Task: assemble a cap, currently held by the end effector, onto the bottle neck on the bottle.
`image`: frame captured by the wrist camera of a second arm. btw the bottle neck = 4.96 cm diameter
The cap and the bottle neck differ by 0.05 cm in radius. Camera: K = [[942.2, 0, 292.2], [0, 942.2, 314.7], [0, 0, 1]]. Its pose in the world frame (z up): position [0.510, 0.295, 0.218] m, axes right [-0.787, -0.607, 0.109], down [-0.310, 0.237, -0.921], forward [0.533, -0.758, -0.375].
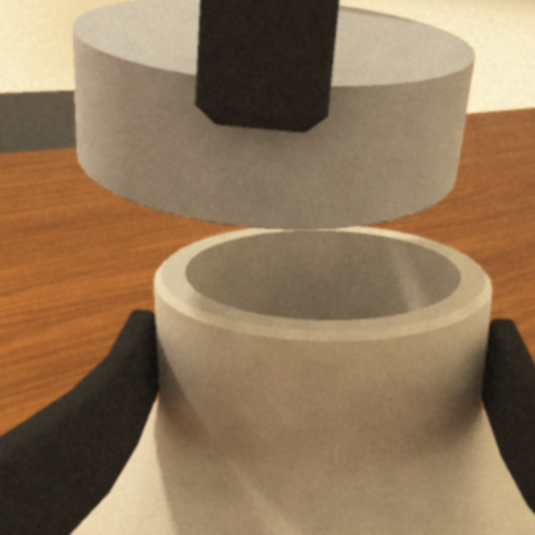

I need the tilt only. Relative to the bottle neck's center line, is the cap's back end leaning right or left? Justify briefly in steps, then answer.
Leading end at [268, 156]
10 mm back along its center line: [272, 87]
If it were straight, that would be at [268, 85]
The difference has a component of 4.4 px right
At about 7.24 px/mm, that's 4.4 / 7.24 = 0.6 mm
Its back end leans asin(0.6 / 10) = 3° that way, so its leading end points left
Answer: right
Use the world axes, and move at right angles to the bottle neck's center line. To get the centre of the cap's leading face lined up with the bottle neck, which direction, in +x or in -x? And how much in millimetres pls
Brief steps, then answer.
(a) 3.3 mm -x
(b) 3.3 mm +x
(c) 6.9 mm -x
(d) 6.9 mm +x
Move right ≈ 8.1 mm, along [-0.79, -0.60, 0.10]
Move away from the camera ≈ -0.8 mm, along [0.60, -0.80, -0.01]
x: 8.1 × -0.79 + -0.8 × 0.6 = -6.9 mm
Answer: c
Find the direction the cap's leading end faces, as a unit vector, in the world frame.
[0.03, -0.10, -0.99]
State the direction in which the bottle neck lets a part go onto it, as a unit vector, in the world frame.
[-0.08, -0.05, -1.00]
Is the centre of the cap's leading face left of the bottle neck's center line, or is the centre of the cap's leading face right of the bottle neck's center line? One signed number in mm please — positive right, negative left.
-8.1
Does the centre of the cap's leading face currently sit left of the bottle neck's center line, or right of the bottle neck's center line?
left
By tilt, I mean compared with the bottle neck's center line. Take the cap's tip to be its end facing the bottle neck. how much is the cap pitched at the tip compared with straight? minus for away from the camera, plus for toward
-6°
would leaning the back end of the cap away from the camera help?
yes
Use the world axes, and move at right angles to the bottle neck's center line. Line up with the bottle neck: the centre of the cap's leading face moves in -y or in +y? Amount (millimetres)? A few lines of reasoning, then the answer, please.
Move right ≈ 8.1 mm, along [-0.79, -0.60, 0.10]
Move away from the camera ≈ -0.8 mm, along [0.60, -0.80, -0.01]
y: 8.1 × -0.6 + -0.8 × -0.8 = -4.2 mm
Answer: -y, 4.2 mm
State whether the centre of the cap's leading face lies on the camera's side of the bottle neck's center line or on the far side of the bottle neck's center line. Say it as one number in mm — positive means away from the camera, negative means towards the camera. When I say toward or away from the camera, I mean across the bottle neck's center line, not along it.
+0.8
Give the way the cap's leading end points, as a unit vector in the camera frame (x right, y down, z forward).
[-0.07, 0.88, 0.47]
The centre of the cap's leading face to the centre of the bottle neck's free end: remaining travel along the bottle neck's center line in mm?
16.6 mm
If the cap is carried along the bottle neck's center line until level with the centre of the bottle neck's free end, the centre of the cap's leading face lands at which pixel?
[268, 266]
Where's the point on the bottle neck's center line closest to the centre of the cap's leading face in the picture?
[325, 158]
